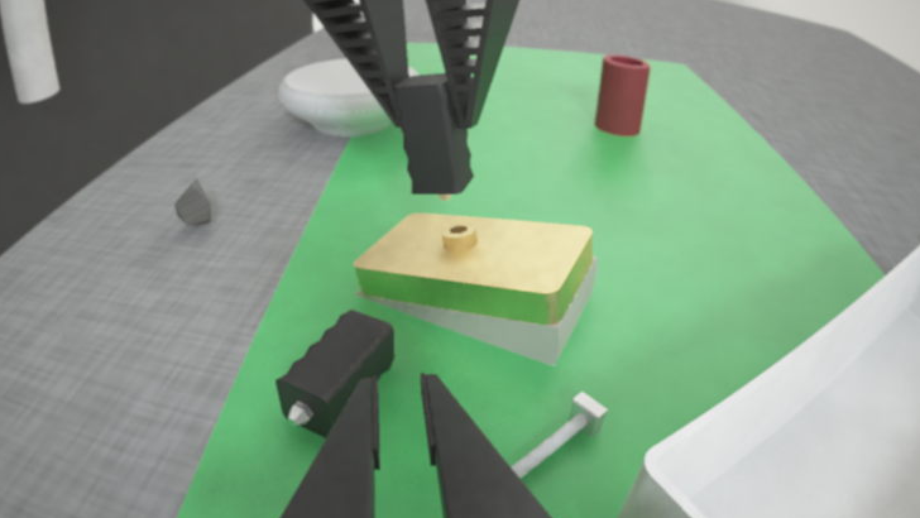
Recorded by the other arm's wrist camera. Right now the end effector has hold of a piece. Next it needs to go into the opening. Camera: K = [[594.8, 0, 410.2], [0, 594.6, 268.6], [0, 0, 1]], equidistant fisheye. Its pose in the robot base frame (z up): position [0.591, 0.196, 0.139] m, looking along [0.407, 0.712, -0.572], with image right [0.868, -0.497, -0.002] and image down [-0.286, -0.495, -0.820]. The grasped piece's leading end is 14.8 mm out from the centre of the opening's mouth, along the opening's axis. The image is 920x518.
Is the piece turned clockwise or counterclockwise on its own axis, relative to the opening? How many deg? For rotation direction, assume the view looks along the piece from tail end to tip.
Hard to tell from this view: somewhere between 6° clockwise and 24° counterclockwise. I'd look again from closer, or from another side.
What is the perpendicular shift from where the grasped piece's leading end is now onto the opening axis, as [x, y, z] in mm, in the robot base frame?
[4.6, 2.4, 0.1]
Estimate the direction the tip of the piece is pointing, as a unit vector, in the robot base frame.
[0.09, -0.16, -0.98]
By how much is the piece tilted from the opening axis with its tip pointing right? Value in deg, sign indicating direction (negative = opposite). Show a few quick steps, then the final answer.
Tip at (445, 198)
30 mm back along its center line: (432, 118)
If it were straight, that would be at (431, 118)
The difference has a component of 1.2 px right
At about 2.98 px/mm, that's 1.2 / 2.98 = 0.4 mm
Its tail end leans asin(0.4 / 30) = 1° that way, so its tip points left
So: -1
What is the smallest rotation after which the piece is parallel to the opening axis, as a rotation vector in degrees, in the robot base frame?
[-1, 0, 0]
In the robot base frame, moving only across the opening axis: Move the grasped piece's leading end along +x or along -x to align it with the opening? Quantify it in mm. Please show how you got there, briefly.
Move right ≈ 2.9 mm, along [0.86, -0.47, 0.17]
Move to the far side ≈ 4.3 mm, along [0.49, 0.86, -0.10]
x: 2.9 × 0.86 + 4.3 × 0.49 = 4.6 mm
So: +x, 4.6 mm
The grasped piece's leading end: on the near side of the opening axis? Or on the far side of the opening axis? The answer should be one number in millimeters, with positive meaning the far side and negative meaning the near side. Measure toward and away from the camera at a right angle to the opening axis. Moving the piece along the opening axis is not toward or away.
-4.3
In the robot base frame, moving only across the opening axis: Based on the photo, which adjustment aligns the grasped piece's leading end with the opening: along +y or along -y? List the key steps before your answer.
Move right ≈ 2.9 mm, along [0.86, -0.47, 0.17]
Move to the far side ≈ 4.3 mm, along [0.49, 0.86, -0.10]
y: 2.9 × -0.47 + 4.3 × 0.86 = 2.3 mm
So: +y
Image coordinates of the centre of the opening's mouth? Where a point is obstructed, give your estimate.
(458, 229)
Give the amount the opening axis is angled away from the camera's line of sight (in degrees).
64°
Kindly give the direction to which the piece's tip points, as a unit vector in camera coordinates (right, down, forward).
[0.16, 0.86, 0.48]
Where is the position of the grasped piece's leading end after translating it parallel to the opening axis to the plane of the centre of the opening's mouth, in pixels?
(451, 235)
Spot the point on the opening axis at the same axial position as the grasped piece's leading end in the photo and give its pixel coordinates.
(452, 193)
